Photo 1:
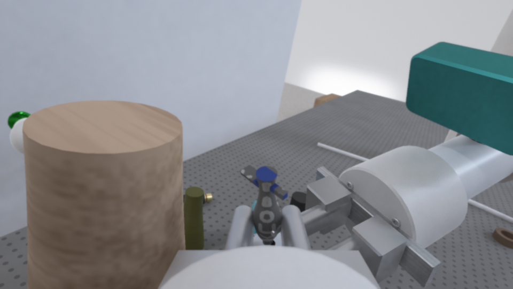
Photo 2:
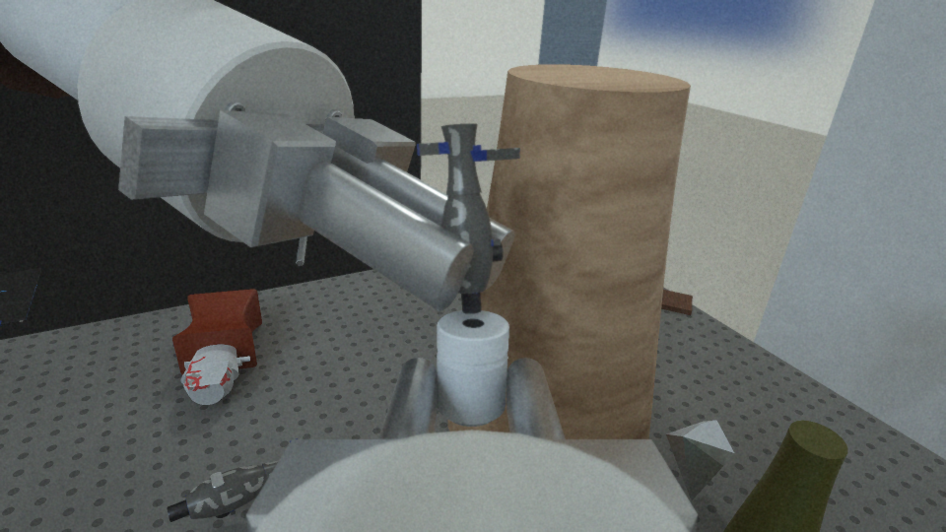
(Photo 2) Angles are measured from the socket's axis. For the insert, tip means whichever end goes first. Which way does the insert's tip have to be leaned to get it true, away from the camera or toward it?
Away
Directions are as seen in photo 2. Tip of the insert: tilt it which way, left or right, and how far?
5° to the left
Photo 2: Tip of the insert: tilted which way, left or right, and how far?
5° to the right
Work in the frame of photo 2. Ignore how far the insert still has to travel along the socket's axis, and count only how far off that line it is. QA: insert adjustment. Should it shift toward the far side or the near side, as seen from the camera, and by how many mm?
Near side, 1.7 mm
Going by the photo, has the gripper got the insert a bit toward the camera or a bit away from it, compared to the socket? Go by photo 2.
A bit away from the camera, 1.7 mm.
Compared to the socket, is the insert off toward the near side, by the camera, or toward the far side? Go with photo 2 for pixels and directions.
Toward the far side, 1.7 mm.
